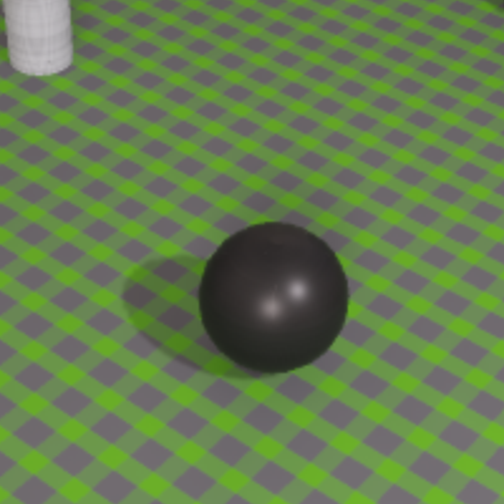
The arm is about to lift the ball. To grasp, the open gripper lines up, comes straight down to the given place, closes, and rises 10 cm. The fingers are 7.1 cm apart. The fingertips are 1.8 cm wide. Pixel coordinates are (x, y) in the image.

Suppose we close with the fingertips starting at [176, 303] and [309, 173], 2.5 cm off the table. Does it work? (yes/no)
no
